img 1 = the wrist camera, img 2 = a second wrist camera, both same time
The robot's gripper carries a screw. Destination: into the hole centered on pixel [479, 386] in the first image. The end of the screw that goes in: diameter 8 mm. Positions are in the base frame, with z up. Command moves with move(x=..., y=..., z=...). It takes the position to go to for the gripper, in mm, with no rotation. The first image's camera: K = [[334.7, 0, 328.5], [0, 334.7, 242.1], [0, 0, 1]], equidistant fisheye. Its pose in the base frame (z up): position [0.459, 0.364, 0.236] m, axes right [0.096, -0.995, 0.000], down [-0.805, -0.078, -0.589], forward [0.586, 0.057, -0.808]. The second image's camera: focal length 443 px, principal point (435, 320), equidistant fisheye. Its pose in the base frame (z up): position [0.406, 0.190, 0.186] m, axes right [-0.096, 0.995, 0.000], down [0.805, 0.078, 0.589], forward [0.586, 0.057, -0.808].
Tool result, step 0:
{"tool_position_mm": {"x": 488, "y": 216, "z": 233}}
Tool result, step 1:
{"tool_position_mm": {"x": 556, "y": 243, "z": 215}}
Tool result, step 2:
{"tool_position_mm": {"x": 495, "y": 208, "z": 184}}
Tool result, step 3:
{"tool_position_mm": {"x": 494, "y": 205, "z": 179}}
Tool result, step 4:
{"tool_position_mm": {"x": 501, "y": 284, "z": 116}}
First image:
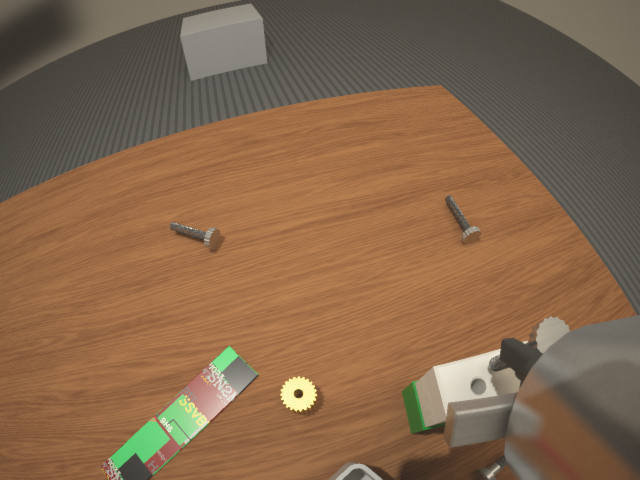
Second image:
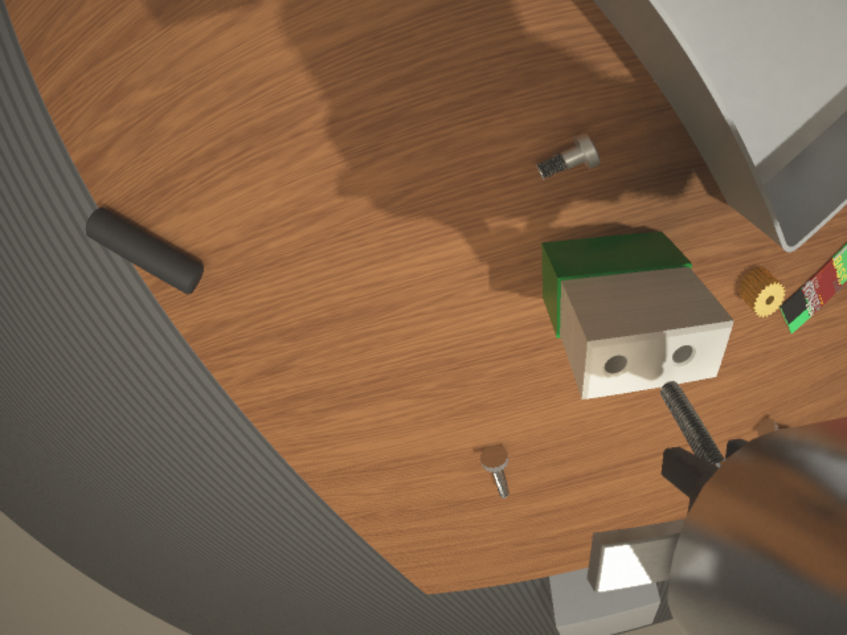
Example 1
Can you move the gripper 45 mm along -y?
move(x=501, y=239, z=116)
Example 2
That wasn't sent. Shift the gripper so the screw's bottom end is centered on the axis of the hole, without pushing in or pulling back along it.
move(x=492, y=290, z=116)
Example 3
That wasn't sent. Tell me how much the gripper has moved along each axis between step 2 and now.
{"x": 6, "y": 76, "z": -68}
